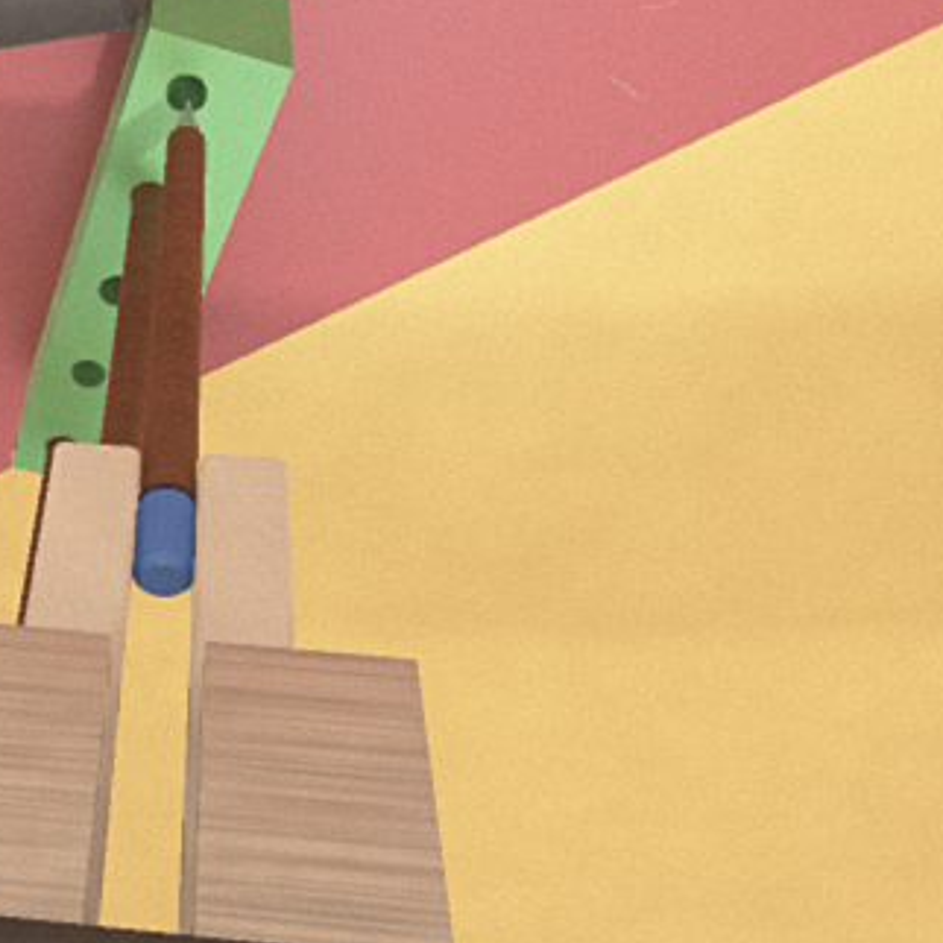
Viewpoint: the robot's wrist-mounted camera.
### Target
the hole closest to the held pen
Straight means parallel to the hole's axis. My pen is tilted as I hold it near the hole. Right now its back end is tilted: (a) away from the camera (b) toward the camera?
b

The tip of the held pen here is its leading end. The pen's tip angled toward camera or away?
away

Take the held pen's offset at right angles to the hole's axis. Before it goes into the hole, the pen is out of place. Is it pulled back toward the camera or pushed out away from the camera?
Pushed out

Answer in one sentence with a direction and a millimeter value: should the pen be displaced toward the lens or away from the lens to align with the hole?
It should be displaced 1.2 mm toward the lens.

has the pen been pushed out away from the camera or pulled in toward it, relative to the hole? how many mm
pushed out away from the camera, 1.2 mm
